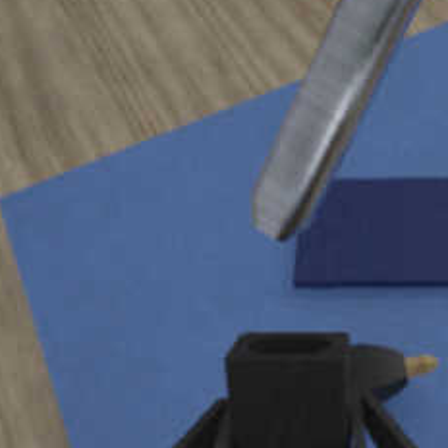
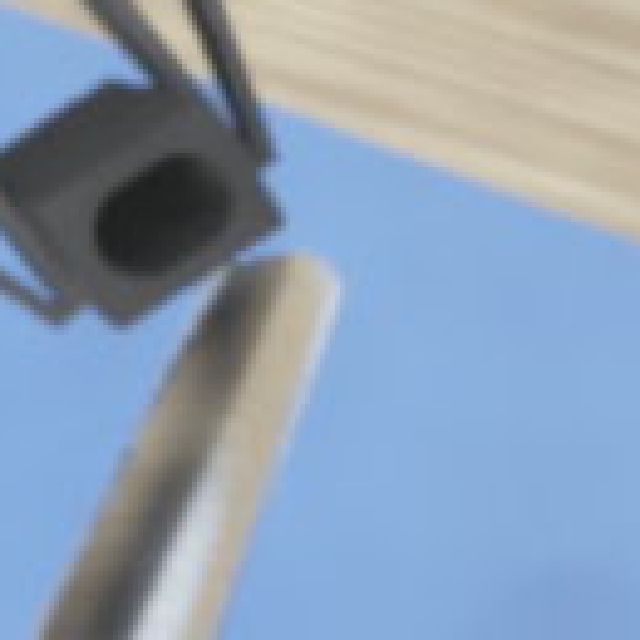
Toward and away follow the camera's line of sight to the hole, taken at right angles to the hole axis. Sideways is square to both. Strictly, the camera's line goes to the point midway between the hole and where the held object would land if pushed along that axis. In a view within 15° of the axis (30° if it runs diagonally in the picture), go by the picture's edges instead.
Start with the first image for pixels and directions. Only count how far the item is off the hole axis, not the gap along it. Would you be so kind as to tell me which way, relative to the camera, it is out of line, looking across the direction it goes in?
Away from the camera
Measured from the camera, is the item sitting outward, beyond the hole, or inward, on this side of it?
Outward
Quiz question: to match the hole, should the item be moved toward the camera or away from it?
Toward it
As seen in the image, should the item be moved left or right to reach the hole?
Right
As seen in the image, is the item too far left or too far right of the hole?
Too far left
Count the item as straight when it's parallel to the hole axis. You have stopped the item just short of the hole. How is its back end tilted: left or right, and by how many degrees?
Right, 28.4°
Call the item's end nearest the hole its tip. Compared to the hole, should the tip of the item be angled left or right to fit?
Right.
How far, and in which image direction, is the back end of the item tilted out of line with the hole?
28.4° to the right
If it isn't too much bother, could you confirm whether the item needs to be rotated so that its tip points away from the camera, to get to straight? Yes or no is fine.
No
